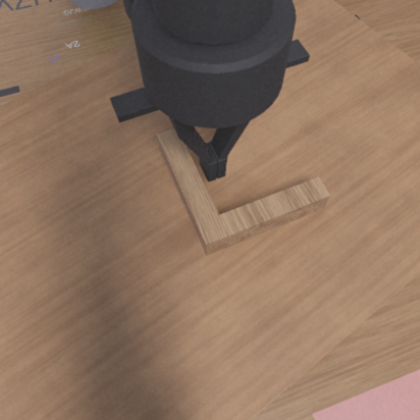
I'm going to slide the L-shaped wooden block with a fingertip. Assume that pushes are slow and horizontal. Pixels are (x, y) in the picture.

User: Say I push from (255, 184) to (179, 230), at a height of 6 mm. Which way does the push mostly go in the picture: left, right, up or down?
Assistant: left

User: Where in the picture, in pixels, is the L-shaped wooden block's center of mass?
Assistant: (227, 198)

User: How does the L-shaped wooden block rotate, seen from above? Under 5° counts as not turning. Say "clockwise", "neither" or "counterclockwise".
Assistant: neither
